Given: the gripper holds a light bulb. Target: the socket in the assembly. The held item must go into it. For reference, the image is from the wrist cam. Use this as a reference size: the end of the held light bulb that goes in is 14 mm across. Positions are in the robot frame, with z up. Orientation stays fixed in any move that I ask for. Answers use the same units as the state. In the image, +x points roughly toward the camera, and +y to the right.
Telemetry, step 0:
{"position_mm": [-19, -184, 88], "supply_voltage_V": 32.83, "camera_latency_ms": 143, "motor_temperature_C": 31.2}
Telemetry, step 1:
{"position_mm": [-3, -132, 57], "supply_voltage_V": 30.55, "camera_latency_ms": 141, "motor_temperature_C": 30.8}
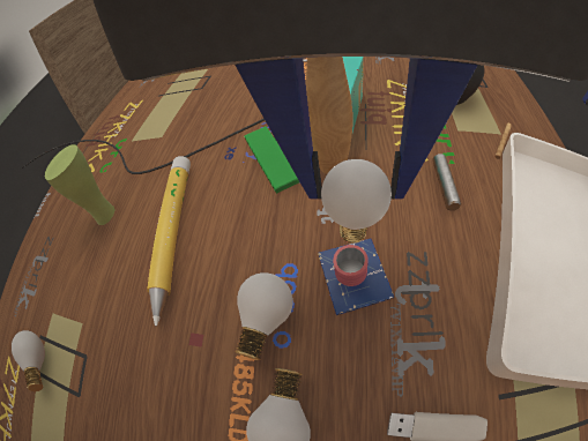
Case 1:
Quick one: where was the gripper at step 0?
[-19, -184, 88]
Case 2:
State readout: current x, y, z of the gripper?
[-3, -132, 57]
